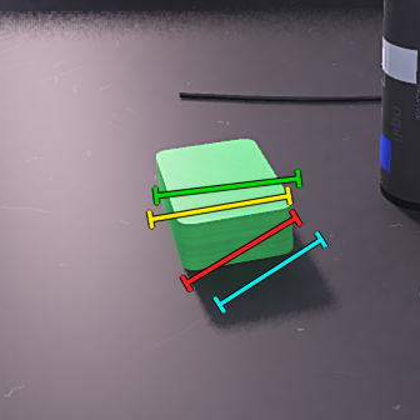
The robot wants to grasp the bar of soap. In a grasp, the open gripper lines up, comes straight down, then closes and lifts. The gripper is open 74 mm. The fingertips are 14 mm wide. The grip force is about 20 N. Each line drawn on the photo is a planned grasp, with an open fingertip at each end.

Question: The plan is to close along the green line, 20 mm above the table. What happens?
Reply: It's held firmly, and lifts cleanly.
